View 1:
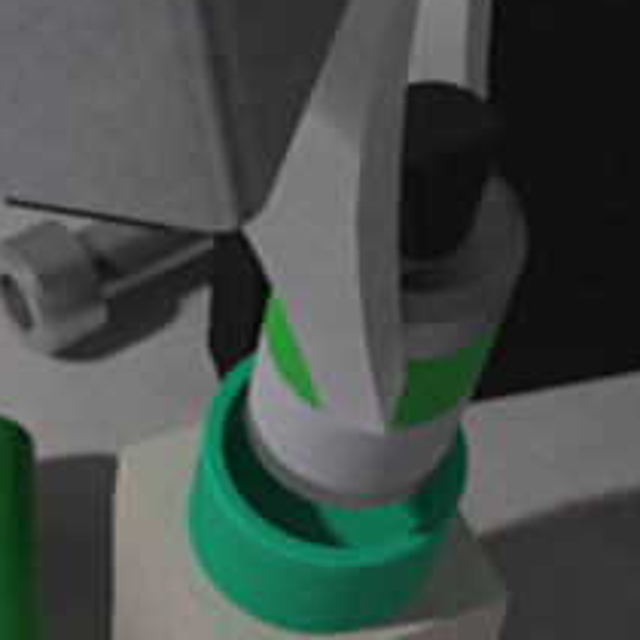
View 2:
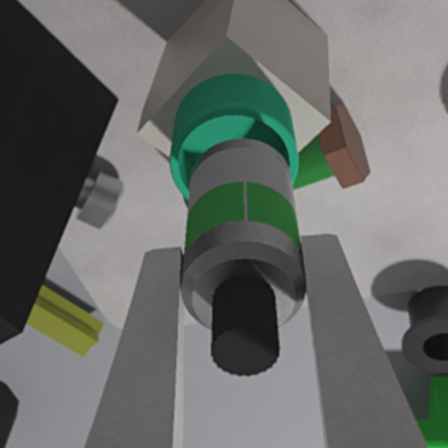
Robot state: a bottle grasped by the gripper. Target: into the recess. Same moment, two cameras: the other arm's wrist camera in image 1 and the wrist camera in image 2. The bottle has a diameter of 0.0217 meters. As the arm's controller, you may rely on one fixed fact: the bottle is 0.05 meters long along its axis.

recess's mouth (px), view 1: [336, 446]
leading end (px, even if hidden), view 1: [345, 429]
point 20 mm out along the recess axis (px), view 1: [367, 346]
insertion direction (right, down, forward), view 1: [-0.05, 0.49, 0.87]
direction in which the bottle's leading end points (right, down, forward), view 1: [-0.05, 0.49, 0.87]
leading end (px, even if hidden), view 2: [240, 177]
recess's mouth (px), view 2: [234, 164]
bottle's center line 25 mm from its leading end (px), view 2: [242, 249]
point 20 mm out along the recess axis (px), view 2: [234, 217]
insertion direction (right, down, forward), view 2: [-0.03, -0.52, 0.86]
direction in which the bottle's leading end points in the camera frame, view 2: [-0.03, -0.52, 0.86]
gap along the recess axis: 6 mm
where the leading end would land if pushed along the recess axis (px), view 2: [240, 162]
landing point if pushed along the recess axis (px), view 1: [336, 458]

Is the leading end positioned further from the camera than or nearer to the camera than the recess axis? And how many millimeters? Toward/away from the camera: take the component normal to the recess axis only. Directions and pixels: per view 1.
1 mm nearer

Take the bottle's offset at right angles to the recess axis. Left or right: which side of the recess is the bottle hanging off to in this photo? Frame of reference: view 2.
right

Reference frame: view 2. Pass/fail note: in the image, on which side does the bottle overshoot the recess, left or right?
Right

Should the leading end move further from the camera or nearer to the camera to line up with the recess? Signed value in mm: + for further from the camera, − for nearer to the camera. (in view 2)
+1
